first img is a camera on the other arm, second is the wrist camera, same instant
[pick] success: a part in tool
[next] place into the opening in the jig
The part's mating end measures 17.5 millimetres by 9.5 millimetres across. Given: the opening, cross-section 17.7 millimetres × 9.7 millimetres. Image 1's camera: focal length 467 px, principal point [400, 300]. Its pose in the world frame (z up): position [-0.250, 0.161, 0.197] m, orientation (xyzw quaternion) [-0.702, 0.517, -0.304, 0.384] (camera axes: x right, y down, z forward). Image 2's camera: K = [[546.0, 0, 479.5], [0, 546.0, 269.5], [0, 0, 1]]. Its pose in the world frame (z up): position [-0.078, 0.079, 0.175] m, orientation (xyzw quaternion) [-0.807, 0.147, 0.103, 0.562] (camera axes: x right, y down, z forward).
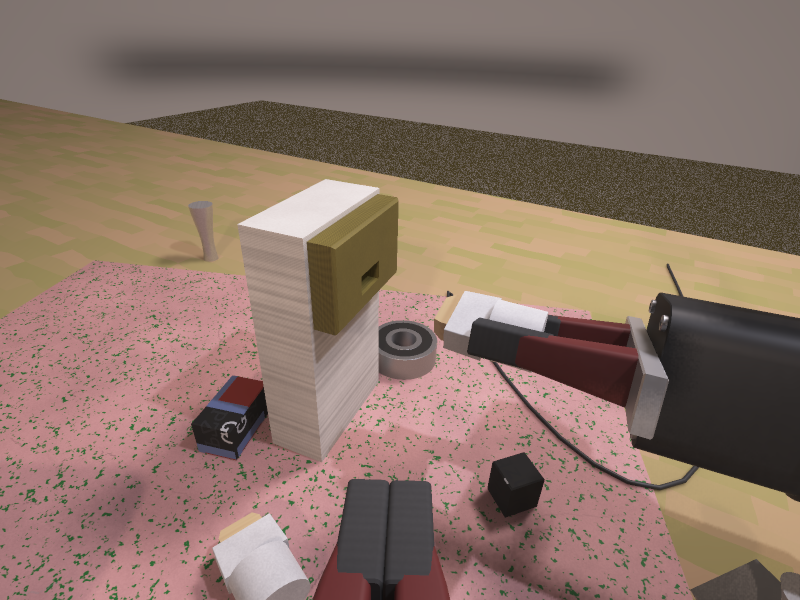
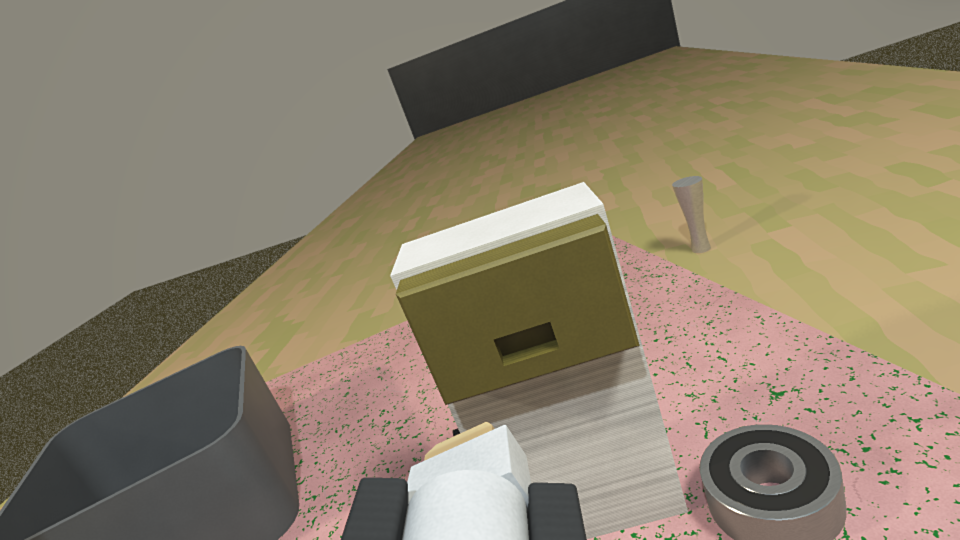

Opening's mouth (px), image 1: [370, 277]
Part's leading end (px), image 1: [440, 314]
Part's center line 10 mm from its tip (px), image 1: [464, 321]
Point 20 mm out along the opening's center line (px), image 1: [411, 287]
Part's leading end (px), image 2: [469, 444]
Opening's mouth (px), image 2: [526, 344]
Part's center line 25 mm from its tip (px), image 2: [465, 532]
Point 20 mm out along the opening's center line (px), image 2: [533, 381]
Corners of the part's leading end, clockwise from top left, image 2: [436, 444], [486, 421], [501, 443], [452, 465]
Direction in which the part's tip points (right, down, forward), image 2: [0.01, -0.38, 0.92]
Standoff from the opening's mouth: 39.5 mm
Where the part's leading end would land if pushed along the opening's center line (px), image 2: [469, 357]
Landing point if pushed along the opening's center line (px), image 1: [352, 292]
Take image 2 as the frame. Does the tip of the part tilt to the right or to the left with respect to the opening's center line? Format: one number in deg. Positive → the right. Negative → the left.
1
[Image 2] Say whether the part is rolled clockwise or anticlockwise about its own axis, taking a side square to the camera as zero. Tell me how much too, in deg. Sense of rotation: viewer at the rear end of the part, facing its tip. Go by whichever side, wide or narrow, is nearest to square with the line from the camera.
Anticlockwise, 32°
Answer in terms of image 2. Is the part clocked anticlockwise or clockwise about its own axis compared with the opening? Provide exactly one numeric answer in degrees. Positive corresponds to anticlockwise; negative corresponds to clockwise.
10
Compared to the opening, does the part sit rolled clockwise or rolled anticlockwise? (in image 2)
Anticlockwise
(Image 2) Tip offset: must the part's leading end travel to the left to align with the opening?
No
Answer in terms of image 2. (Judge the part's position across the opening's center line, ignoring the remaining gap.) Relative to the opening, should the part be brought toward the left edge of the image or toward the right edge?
It should be brought toward the right edge.
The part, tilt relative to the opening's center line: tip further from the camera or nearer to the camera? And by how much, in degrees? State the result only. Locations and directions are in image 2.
Nearer, 1°
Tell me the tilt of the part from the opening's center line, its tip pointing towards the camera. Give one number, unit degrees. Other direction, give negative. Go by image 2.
1
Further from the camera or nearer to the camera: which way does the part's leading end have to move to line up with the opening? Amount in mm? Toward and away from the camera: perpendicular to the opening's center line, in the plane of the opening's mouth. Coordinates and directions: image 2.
Nearer, 3.0 mm
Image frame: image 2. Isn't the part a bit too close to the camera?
No
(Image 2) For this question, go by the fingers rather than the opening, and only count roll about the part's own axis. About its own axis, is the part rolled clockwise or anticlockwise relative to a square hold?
Anticlockwise
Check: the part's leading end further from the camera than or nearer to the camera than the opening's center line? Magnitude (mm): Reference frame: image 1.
Nearer, 15.5 mm
